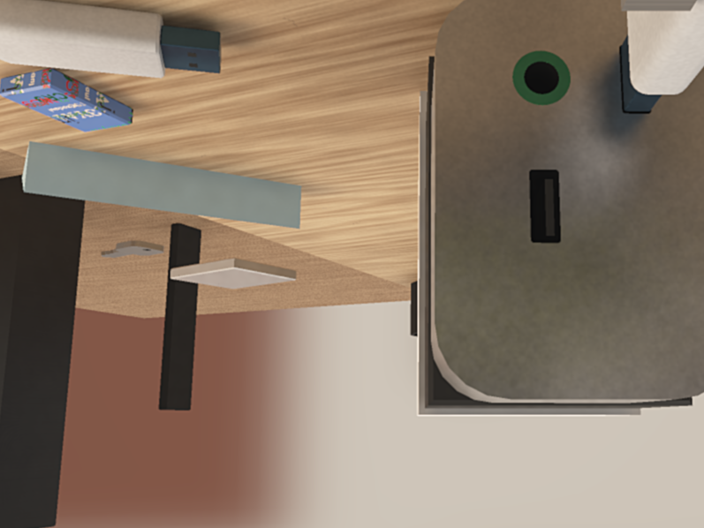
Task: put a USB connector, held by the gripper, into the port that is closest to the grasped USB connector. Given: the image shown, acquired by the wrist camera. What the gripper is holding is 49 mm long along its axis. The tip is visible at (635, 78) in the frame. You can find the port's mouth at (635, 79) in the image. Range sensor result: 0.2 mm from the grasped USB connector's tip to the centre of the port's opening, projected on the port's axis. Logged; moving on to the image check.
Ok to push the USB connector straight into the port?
Yes. It's lined up and straight, so slide it straight in.
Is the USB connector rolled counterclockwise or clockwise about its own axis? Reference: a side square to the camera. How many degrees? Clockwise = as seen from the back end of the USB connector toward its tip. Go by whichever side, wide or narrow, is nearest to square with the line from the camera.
33° counterclockwise
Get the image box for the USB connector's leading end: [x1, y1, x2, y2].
[620, 45, 650, 111]
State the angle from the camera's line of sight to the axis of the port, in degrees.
29
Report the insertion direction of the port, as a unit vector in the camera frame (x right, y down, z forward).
[-0.03, 0.20, 0.98]
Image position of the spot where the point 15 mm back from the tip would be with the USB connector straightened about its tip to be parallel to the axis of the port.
(662, 36)
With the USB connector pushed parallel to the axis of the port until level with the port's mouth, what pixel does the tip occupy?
(635, 78)
